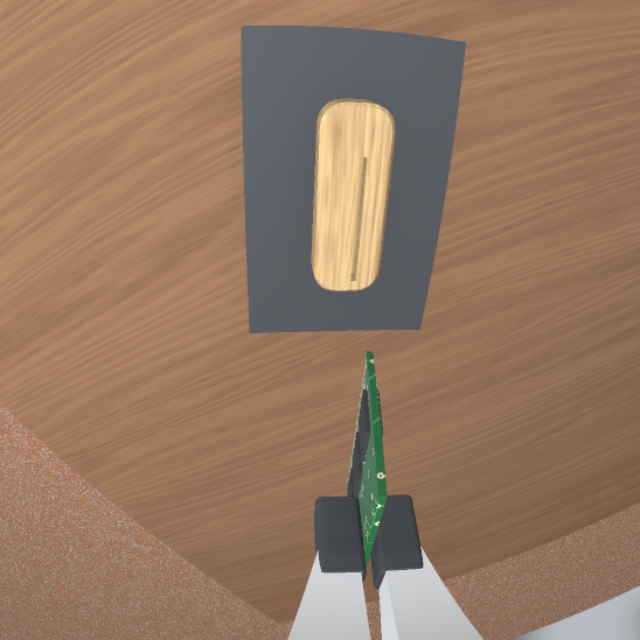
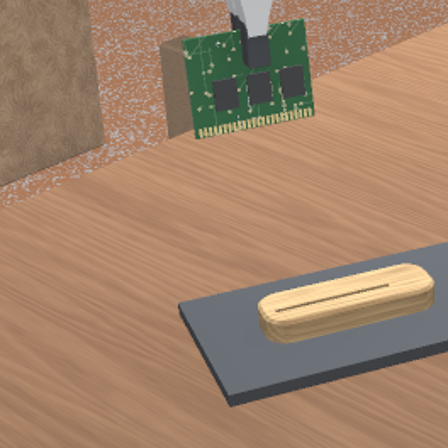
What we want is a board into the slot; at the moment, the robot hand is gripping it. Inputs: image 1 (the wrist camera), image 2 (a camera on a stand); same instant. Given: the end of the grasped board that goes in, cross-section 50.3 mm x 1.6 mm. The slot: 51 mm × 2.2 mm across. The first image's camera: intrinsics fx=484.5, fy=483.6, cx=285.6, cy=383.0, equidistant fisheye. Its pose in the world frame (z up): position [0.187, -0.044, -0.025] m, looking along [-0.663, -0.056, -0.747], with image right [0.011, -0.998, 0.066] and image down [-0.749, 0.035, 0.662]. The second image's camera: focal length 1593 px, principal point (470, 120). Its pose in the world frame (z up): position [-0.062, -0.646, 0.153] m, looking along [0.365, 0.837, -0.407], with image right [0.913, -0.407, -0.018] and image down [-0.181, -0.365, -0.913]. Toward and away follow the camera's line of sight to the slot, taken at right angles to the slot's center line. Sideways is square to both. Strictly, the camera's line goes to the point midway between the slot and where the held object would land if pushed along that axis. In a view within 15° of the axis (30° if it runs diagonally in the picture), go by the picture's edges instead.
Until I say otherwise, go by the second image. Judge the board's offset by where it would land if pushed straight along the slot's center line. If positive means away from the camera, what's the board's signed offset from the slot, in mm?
+5 mm

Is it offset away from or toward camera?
Away

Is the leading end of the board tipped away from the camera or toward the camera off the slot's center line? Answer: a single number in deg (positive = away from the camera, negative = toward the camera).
-7

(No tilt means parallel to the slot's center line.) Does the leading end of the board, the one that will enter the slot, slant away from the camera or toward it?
toward

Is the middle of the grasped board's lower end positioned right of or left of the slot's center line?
Left

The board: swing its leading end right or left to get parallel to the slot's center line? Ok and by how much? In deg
3 degrees left
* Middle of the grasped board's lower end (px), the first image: (358, 424)
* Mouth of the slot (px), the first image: (358, 222)
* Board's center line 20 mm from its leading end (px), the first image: (361, 485)
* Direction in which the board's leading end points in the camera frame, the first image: [0.07, -0.67, 0.74]
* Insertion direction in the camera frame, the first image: [-0.07, -0.66, 0.75]
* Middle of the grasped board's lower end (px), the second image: (255, 127)
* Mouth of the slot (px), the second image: (332, 297)
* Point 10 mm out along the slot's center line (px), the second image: (331, 277)
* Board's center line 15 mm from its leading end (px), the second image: (251, 91)
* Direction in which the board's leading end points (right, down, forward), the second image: [0.08, 0.95, 0.30]
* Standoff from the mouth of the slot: 79 mm
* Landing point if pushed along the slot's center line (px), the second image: (269, 296)
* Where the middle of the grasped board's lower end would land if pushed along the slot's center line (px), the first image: (322, 278)
